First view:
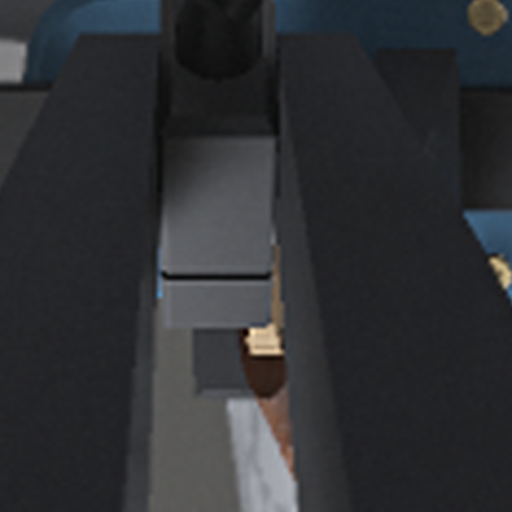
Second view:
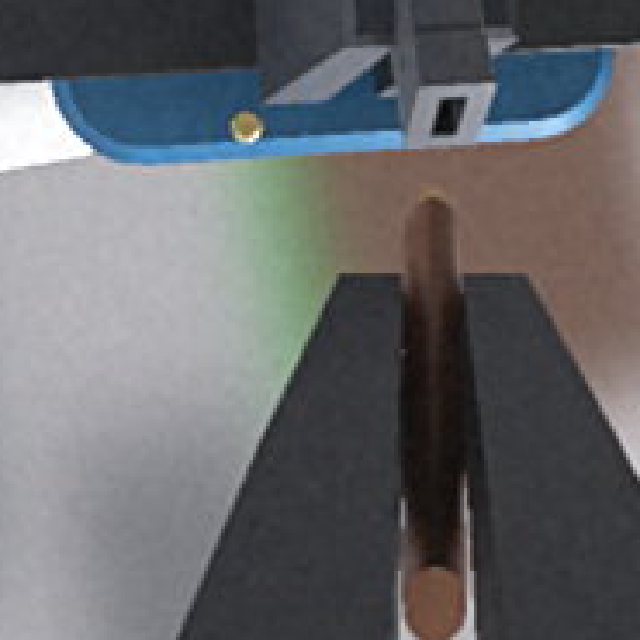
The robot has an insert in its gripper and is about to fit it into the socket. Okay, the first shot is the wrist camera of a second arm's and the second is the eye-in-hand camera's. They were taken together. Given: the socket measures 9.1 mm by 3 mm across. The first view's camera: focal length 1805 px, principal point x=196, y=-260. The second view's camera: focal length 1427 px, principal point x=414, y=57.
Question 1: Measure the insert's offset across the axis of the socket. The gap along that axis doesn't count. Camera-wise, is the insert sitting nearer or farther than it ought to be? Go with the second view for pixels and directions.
nearer
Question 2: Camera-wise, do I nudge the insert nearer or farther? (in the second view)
farther
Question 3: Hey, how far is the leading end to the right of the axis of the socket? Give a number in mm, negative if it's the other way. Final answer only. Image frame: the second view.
-3.1
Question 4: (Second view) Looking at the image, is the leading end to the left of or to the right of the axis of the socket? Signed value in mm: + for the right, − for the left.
-3.1
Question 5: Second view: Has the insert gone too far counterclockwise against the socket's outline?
Yes
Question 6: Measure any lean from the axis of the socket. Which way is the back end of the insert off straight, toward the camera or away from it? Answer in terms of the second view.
Toward the camera, by 15°.
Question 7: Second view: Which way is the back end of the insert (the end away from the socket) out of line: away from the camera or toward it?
Toward it
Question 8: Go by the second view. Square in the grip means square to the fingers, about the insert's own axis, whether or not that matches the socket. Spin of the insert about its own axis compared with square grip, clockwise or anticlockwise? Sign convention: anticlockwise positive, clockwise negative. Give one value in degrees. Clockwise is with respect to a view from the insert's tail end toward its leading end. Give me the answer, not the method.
0
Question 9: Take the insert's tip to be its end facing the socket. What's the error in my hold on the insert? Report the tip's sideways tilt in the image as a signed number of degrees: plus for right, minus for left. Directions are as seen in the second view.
6°
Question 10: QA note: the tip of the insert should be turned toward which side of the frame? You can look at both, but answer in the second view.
Left
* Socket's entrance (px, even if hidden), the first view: x=215, y=246
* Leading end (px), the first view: x=262, y=281
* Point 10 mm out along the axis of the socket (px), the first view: x=214, y=318
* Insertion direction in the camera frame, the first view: [0.00, -0.76, -0.65]
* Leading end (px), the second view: x=431, y=204
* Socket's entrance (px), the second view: x=448, y=117
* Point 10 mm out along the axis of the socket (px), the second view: x=462, y=204
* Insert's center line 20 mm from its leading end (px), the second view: x=432, y=383
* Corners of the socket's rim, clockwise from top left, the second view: x=440, y=98, x=468, y=96, x=456, y=135, x=429, y=137
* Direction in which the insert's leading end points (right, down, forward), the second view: [0.00, -0.73, 0.69]
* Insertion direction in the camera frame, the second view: [-0.13, -0.87, 0.48]
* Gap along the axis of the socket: 11.7 mm
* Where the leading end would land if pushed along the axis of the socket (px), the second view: x=415, y=100
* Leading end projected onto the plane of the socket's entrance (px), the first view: x=266, y=198
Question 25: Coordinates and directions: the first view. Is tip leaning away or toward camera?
toward
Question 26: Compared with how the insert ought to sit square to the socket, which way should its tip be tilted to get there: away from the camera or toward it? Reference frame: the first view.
Away from the camera
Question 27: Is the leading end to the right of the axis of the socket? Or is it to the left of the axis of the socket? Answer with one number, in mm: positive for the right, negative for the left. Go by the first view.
+3.9
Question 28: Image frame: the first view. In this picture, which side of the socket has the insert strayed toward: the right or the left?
It has strayed toward the right.
